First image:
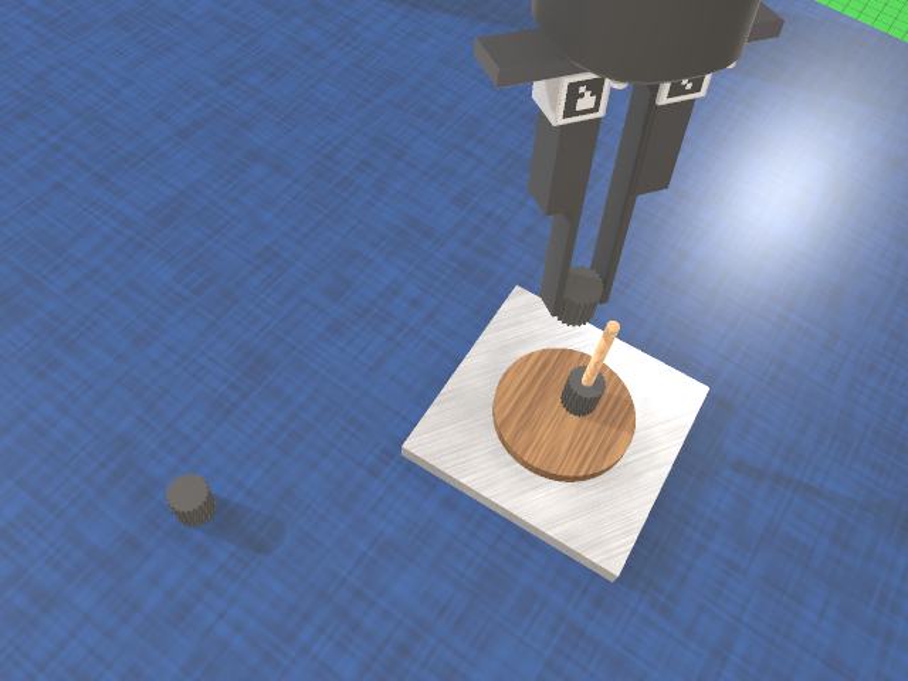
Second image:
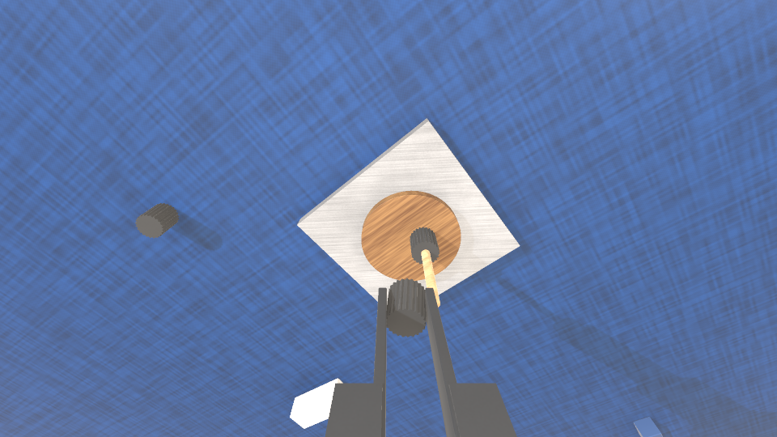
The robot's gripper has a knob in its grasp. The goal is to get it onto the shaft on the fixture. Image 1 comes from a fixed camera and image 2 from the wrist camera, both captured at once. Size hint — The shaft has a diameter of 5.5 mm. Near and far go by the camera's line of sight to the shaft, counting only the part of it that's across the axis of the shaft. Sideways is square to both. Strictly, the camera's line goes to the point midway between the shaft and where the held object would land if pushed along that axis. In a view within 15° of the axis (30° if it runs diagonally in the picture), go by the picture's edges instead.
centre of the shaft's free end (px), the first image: x=613, y=326
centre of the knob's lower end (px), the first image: x=573, y=307
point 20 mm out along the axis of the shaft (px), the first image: x=626, y=298
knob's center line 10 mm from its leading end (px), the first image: x=577, y=295
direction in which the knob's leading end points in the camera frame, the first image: [-0.03, 0.44, 0.90]
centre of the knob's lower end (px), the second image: x=407, y=292
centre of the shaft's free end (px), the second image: x=434, y=304
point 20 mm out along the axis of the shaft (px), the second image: x=440, y=334
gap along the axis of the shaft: 4.1 mm
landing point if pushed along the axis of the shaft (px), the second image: x=406, y=286
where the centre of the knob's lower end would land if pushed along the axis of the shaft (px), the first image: x=571, y=313
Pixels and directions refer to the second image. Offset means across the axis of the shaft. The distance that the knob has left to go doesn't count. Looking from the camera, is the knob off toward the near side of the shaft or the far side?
Near side
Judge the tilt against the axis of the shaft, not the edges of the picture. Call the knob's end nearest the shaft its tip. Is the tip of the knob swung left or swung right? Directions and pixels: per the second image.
It's swung right.
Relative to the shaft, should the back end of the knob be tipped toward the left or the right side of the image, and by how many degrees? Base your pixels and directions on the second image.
Toward the right side, 6 degrees
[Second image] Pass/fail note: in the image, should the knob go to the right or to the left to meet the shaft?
To the right
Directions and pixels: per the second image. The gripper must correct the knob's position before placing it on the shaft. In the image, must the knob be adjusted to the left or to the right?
To the right
